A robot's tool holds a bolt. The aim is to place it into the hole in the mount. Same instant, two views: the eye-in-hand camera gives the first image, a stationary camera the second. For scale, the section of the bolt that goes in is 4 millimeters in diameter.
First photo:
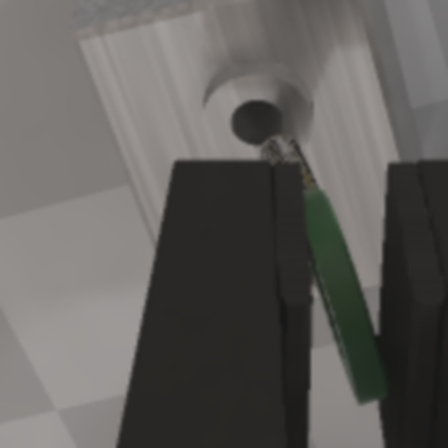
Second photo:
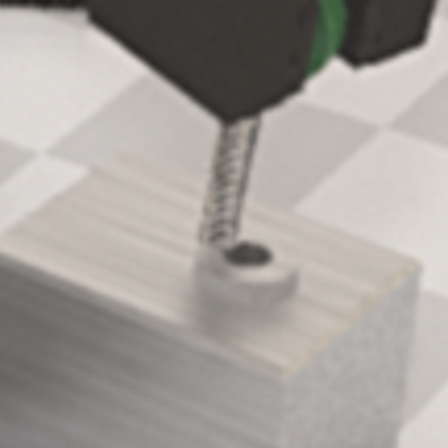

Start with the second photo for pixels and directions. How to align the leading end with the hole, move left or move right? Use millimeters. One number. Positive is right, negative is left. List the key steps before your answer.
Leading end at (216, 237), hole at (247, 254)
Gap along the axis ≈ 1.6 mm
Pushed straight in, it lands at (215, 250)
Its miss has a component of 32.5 px left
Scale that way ≈ 10.26 px/mm
Offset = 32.5 / 10.26 = 3.2 mm
=> +3.2
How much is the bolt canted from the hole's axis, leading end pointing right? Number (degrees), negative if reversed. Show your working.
Leading end at (216, 237)
10 mm back along its center line: (230, 167)
If it were straight, that would be at (225, 149)
The difference has a component of 6.7 px right
At about 10.48 px/mm, that's 6.7 / 10.48 = 0.6 mm
Its tail end leans asin(0.6 / 10) = 3° that way, so its leading end points left
=> -3
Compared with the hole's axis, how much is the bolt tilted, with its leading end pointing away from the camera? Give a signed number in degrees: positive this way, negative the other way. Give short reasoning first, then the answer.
Leading end at (216, 237)
10 mm back along its center line: (230, 167)
If it were straight, that would be at (225, 149)
The difference has a component of 13.7 px closer to the camera
At about 5.19 px/mm, that's 13.7 / 5.19 = 2.6 mm
Its tail end leans asin(2.6 / 10) = 15° that way, so its leading end points farther from the camera
=> +15
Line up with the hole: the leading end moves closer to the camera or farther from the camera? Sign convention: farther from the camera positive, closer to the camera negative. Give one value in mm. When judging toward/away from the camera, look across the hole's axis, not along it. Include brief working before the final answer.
The second photo: leading end at (216, 237), hole at (247, 254)
The first photo: leading end at (279, 154), hole at (257, 123)
Let g be the gap along the axis, d the offset away from the second photo's camera, and s the offset to the right in the second photo
s ≈ -3.2 mm
In the second photo it looks 1.4 mm out along the axis: 0.85 g + 0.52 d = 1.4
In the first photo it looks 2.1 mm across the axis (right is positive): -0.7 d - 0.71 s = 2.1
Solving: g = 1.5 mm, d = 0.2 mm
=> -0.2
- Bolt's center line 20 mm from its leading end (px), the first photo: (315, 236)
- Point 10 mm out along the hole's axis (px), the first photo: (255, 183)
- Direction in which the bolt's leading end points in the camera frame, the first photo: [-0.11, -0.39, 0.91]
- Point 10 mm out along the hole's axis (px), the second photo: (257, 167)
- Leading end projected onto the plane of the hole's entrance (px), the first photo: (279, 145)
